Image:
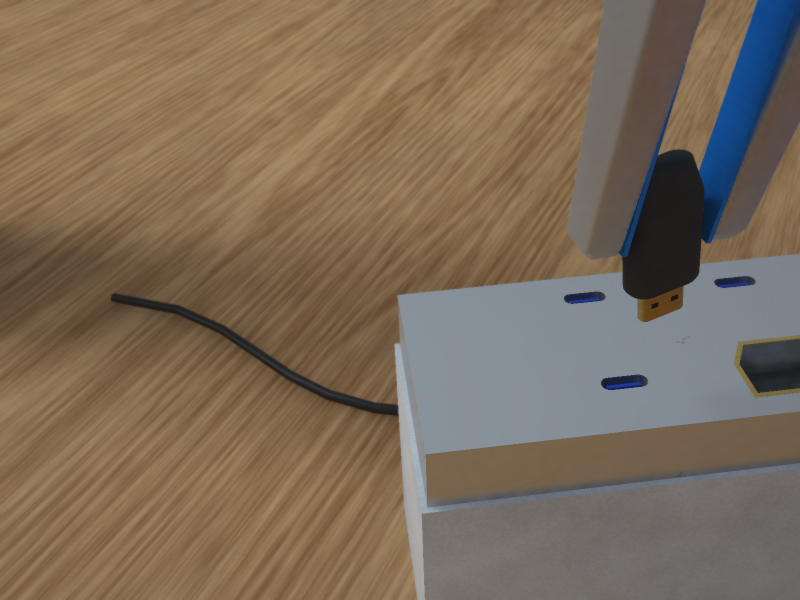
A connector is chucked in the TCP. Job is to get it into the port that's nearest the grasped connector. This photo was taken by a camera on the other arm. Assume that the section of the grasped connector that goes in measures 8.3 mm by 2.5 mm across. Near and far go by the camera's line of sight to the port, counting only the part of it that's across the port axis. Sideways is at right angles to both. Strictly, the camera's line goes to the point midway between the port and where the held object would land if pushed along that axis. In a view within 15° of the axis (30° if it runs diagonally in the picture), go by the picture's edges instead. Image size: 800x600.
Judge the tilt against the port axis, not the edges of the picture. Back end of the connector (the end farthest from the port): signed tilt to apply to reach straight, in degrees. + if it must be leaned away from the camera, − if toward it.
4°
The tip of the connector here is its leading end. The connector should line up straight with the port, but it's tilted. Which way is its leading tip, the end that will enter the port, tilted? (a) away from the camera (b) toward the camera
a
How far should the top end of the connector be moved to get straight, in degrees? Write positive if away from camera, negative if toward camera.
+4°
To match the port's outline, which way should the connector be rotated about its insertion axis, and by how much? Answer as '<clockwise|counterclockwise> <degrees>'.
clockwise 12
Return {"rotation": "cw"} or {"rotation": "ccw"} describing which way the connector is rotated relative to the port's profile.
{"rotation": "ccw"}
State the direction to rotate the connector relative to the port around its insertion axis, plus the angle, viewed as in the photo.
clockwise, 12°
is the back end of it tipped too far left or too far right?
left
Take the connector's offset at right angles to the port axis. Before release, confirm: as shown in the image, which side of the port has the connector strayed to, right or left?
Right
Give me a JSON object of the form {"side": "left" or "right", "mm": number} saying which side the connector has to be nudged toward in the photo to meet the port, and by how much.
{"side": "left", "mm": 3}
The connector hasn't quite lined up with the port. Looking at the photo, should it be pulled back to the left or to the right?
It should be pulled back to the left.
